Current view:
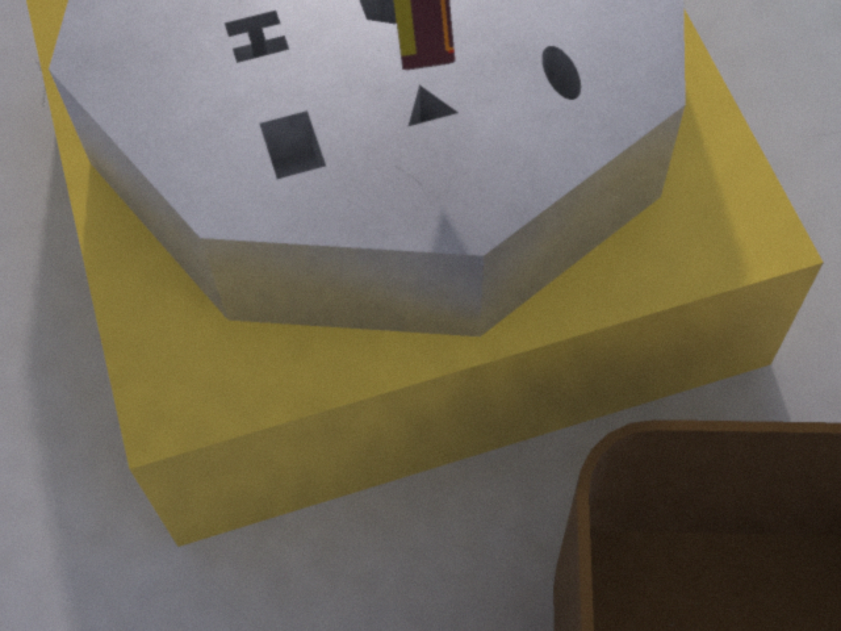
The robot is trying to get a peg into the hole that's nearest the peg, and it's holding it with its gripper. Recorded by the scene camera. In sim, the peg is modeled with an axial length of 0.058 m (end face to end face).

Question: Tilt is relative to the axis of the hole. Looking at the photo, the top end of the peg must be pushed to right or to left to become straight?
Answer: right
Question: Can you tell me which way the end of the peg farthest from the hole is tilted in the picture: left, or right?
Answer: Left
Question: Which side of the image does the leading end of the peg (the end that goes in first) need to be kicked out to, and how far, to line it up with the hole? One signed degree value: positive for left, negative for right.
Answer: 4°
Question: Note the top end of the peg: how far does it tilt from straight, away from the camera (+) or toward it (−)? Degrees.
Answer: 20°
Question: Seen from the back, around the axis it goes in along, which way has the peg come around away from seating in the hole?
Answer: Clockwise
